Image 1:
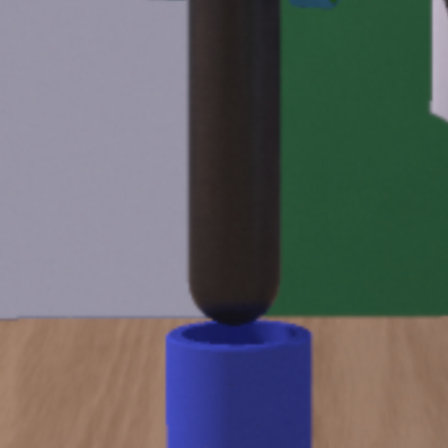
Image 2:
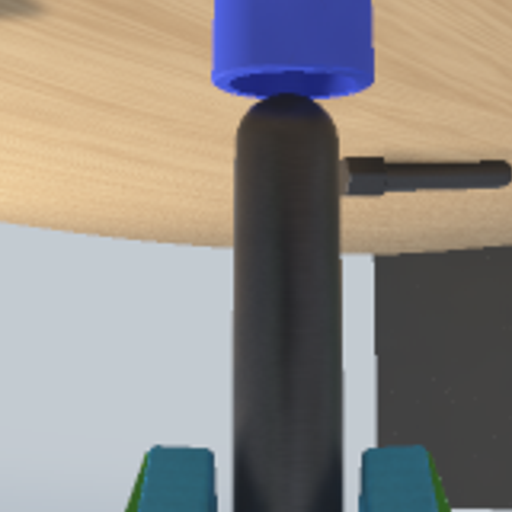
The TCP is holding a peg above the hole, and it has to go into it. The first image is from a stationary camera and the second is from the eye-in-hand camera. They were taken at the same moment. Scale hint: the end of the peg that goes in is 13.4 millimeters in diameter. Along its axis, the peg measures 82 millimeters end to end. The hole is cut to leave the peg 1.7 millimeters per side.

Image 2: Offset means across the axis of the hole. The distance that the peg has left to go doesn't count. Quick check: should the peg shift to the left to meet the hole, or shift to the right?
It should shift to the right.
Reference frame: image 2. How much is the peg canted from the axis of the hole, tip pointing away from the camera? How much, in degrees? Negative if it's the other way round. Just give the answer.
0
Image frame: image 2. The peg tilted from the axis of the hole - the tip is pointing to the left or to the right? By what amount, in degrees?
0°
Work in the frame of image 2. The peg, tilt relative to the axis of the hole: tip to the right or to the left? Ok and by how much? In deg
0°
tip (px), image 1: [234, 324]
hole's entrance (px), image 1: [239, 333]
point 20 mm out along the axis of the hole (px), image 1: [239, 196]
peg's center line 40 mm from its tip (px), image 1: [234, 49]
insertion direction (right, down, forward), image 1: [-0.01, 0.99, 0.12]
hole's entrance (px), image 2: [293, 85]
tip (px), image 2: [286, 94]
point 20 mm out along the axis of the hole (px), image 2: [293, 236]
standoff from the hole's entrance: 1.3 mm
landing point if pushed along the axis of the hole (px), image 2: [286, 85]
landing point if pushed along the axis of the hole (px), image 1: [234, 332]
